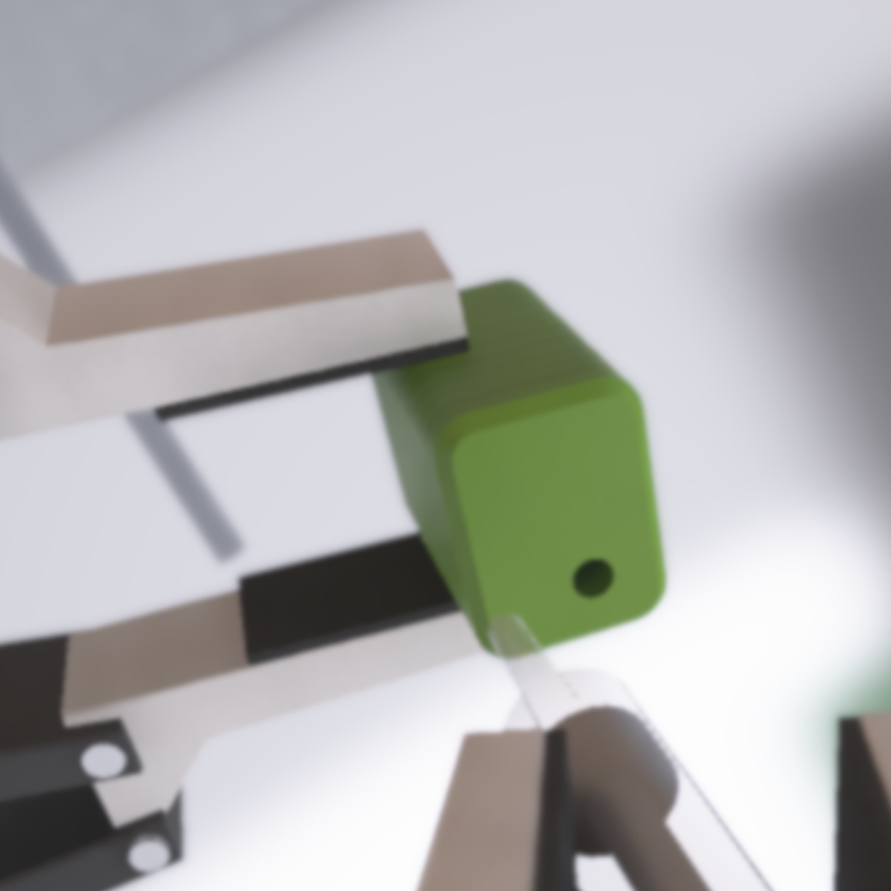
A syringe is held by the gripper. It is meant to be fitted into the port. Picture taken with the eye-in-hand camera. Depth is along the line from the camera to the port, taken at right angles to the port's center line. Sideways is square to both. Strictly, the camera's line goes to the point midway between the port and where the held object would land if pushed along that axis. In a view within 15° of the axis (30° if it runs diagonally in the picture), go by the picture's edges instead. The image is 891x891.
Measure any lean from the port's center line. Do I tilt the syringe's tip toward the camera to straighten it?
No.
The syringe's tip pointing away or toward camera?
toward
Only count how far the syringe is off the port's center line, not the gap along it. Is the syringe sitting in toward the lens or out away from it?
in
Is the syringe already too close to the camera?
Yes
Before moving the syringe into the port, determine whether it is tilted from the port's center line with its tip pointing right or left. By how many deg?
Left, 1°
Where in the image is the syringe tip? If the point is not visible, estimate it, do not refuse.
x=505, y=628
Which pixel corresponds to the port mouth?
x=593, y=578
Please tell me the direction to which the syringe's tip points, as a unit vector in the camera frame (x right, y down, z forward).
[-0.40, -0.56, 0.73]
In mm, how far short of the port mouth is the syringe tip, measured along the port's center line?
10.4 mm
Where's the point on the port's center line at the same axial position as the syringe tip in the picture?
x=626, y=623
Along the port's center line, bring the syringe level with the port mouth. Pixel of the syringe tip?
x=478, y=581
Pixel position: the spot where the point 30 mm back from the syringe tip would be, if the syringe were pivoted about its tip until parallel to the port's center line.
x=606, y=803
